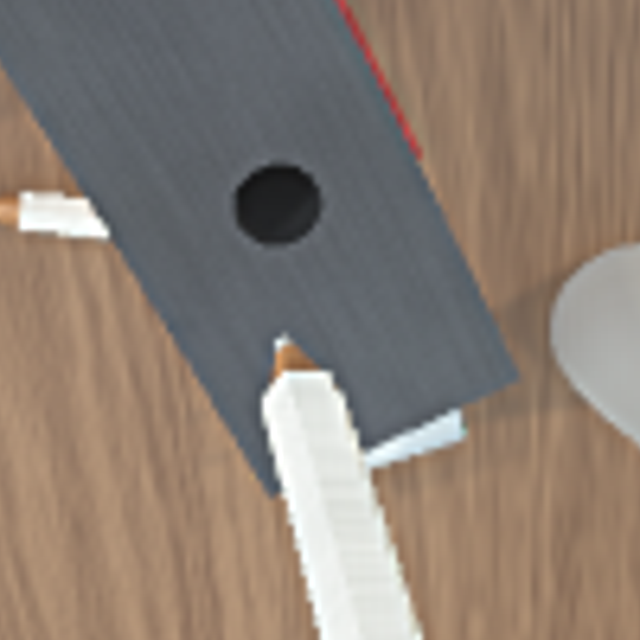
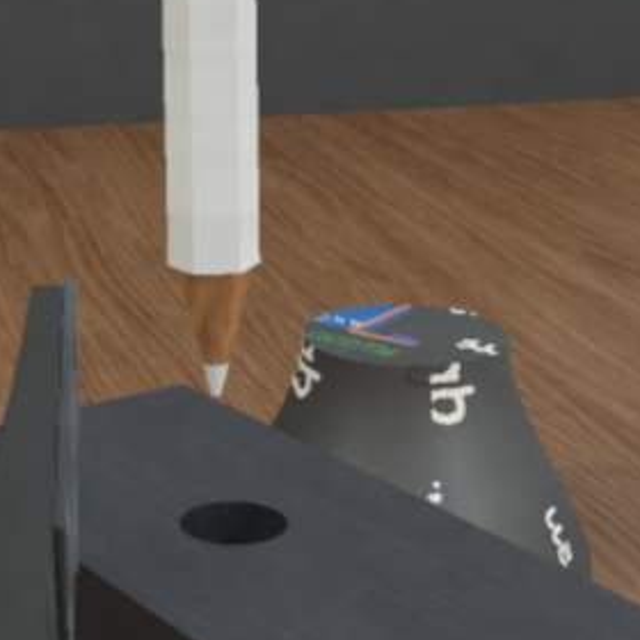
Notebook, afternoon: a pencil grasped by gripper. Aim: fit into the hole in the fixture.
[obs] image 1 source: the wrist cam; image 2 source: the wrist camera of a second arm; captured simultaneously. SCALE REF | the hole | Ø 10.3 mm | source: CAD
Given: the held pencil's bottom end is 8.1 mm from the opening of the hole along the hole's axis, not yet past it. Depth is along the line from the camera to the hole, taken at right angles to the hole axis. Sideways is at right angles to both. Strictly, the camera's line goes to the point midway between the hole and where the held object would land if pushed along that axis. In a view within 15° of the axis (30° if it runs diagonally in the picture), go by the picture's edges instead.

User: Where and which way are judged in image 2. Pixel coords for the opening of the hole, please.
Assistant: x=233, y=522

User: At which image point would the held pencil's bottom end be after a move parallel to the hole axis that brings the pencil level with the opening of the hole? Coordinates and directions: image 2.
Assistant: x=216, y=471

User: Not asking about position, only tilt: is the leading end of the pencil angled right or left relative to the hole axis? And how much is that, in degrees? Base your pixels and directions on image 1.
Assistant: 0°

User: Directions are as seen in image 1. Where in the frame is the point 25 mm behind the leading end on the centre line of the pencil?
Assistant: x=321, y=463

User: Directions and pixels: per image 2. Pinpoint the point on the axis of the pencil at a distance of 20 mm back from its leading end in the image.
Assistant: x=212, y=198

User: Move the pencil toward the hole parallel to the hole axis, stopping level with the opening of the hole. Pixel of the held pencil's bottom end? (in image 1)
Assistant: x=274, y=306

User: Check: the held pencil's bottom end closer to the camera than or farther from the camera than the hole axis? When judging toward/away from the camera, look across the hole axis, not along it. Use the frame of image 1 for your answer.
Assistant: Farther

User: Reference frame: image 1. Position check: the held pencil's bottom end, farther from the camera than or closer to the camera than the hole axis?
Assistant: Farther

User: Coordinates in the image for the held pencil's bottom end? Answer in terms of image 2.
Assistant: x=216, y=394

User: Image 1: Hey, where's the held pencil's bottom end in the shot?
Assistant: x=283, y=339

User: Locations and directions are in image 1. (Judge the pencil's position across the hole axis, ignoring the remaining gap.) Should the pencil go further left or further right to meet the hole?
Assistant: right

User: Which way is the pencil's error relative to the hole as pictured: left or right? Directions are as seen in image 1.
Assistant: Left

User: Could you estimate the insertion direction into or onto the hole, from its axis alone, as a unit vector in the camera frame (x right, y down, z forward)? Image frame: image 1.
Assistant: [0.00, -0.60, 0.80]

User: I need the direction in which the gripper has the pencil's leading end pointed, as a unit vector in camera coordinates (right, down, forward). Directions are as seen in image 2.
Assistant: [0.02, 0.99, 0.14]

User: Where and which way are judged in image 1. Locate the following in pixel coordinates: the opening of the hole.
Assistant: x=277, y=205

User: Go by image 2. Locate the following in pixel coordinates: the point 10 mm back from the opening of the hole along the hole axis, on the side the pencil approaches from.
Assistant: x=233, y=420

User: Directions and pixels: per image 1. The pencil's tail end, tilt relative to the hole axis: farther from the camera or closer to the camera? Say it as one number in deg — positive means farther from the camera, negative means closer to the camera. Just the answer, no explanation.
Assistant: 1

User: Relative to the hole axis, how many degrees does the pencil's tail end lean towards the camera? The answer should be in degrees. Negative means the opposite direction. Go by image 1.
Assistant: -1

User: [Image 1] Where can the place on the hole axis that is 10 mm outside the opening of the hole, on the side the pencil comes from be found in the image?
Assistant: x=290, y=243
